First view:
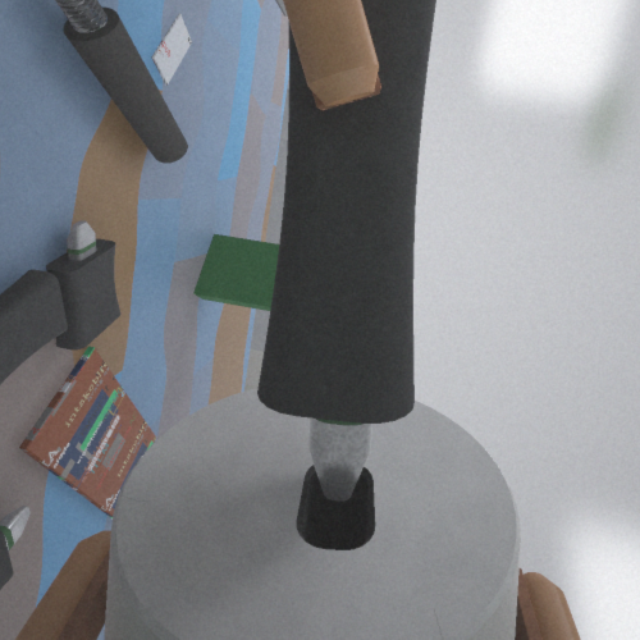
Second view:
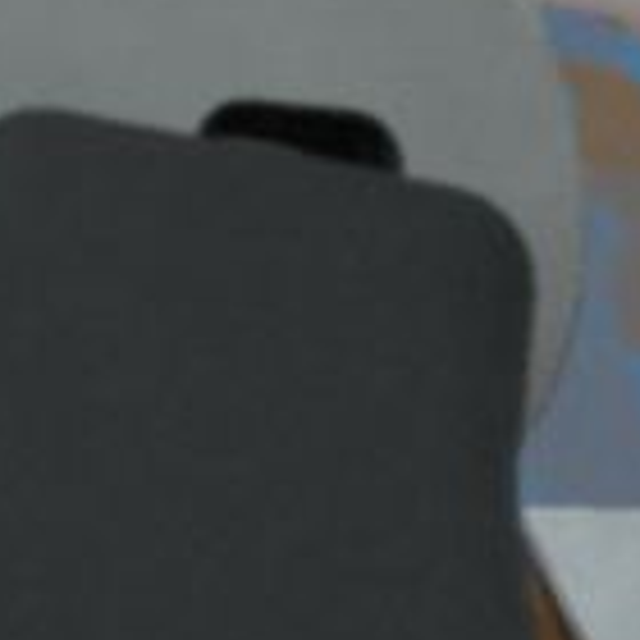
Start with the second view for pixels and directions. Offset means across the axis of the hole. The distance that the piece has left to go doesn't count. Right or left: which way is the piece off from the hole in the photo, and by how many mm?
Left, 2.4 mm
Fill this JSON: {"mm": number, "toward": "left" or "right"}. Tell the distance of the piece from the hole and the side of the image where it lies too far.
{"mm": 2.4, "toward": "left"}
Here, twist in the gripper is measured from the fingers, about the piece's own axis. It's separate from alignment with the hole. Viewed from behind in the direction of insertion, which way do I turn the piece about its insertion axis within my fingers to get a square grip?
Anticlockwise
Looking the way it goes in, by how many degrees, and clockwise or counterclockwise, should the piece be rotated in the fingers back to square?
It should be rotated 5° counterclockwise back to square.
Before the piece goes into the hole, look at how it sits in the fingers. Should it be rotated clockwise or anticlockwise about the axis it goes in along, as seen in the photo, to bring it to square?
It should be rotated anticlockwise.
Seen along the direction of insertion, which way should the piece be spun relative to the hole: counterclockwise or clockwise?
It should be spun counterclockwise.
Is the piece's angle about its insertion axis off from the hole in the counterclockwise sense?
No.
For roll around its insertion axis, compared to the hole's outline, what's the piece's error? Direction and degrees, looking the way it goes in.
Clockwise 4°
